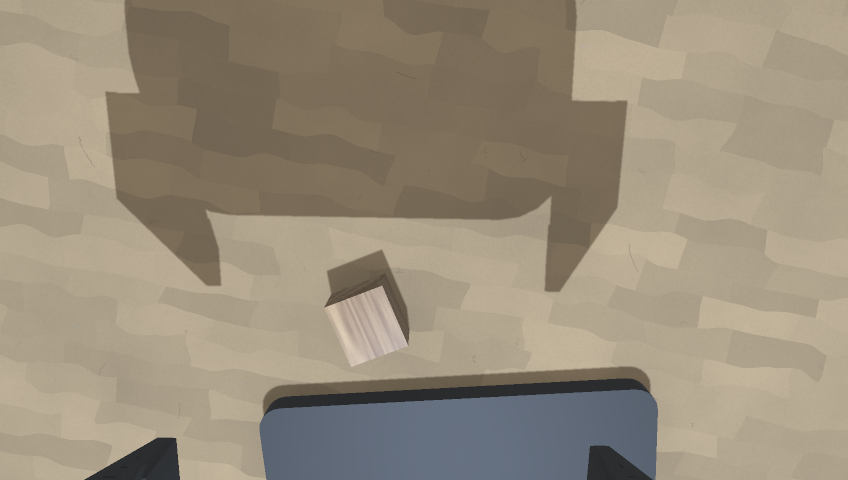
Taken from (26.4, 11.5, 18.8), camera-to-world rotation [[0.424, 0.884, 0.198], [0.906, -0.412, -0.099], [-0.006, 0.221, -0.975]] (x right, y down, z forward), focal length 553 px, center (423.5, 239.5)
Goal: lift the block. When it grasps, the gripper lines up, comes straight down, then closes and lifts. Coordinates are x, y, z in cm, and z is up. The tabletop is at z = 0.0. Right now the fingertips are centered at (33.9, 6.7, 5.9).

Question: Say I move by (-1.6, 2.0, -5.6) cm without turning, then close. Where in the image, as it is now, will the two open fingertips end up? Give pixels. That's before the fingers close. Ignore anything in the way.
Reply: (273, 304) and (579, 309)

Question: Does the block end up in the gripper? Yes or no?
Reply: Yes
